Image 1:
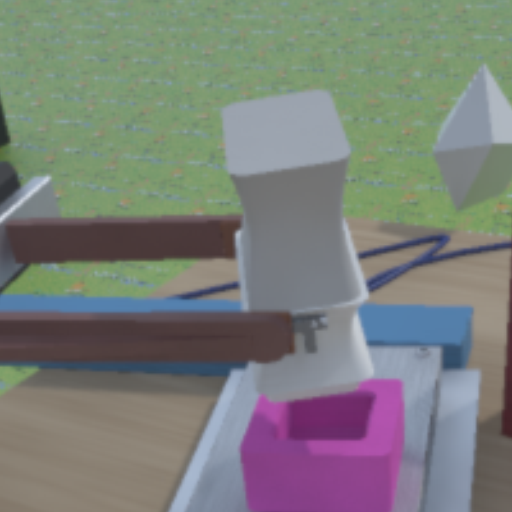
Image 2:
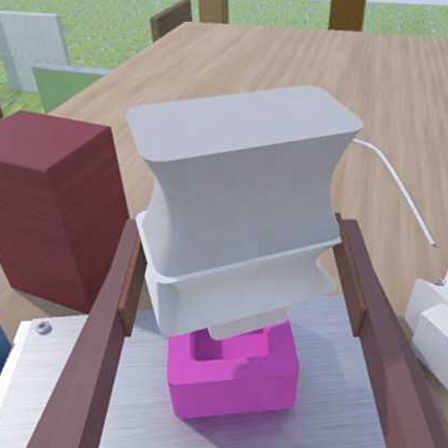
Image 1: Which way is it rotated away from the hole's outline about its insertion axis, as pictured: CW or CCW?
CCW
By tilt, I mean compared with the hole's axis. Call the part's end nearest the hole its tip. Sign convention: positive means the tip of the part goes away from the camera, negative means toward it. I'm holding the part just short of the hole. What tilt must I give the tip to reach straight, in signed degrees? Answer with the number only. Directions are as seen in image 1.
-2
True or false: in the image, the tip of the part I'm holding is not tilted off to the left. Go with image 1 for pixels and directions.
True
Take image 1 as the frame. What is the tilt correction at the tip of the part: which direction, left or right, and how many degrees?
Left, 2°
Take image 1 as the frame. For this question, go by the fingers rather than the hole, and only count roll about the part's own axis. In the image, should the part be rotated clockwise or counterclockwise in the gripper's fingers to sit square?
clockwise
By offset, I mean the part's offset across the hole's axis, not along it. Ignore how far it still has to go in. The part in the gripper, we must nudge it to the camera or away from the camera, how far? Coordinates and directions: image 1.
Away from the camera, 2.4 mm.
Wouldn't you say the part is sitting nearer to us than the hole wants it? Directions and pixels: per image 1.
Yes
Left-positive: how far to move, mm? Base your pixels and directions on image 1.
-2.9 mm
